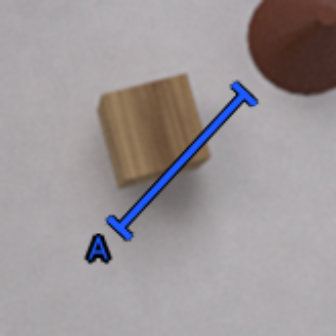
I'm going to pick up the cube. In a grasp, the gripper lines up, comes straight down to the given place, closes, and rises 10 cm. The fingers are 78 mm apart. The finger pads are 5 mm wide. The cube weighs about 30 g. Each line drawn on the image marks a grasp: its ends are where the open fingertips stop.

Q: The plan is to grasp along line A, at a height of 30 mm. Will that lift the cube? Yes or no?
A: No
